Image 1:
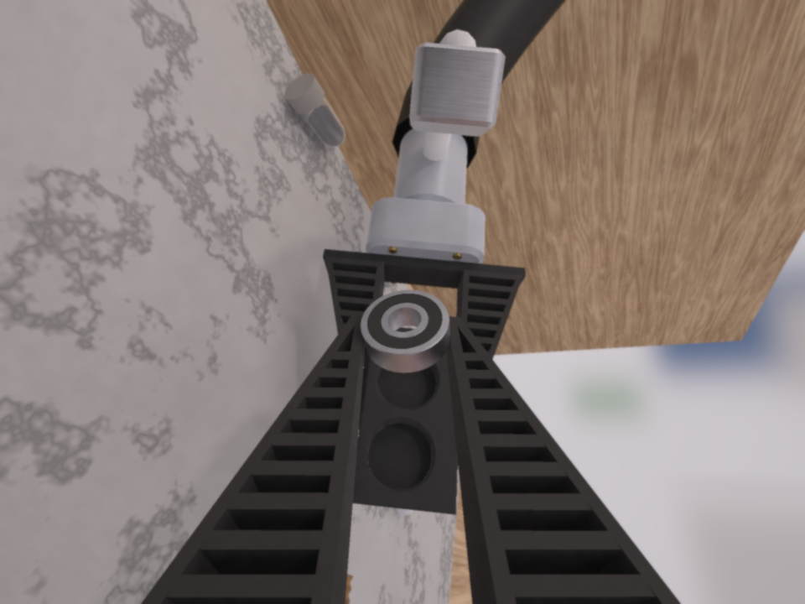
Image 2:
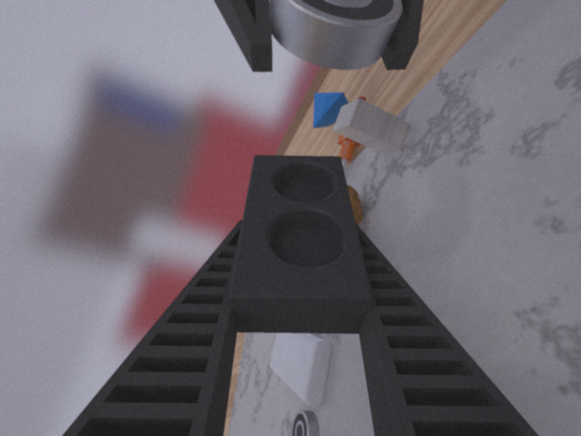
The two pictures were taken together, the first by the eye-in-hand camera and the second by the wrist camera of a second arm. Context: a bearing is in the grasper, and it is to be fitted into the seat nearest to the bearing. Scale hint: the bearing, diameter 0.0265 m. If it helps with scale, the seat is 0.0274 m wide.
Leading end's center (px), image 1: [407, 337]
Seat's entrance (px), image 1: [407, 377]
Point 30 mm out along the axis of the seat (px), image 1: [409, 355]
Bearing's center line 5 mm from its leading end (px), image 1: [405, 326]
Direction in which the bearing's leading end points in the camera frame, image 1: [0.11, 0.71, 0.69]
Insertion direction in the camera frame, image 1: [-0.02, 0.46, 0.89]
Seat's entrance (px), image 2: [307, 234]
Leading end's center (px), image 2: [327, 30]
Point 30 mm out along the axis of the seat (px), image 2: [312, 162]
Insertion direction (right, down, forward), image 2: [-0.01, 0.72, 0.70]
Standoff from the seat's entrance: 61 mm
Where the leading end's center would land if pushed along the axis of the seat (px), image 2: [310, 223]
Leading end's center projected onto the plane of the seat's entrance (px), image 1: [402, 389]
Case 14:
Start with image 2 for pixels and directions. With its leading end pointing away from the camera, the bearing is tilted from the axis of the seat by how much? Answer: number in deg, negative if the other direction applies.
17
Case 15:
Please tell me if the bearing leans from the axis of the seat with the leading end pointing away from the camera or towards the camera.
Away
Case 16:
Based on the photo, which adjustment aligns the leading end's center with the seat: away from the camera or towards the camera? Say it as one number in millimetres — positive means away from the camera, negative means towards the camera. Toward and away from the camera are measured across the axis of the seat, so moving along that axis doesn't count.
-6
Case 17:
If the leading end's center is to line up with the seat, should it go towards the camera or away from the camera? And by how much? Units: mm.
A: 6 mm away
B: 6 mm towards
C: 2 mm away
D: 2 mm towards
B
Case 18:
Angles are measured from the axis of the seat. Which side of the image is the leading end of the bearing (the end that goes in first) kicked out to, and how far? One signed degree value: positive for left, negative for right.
11°
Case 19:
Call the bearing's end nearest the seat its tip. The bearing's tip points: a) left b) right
a
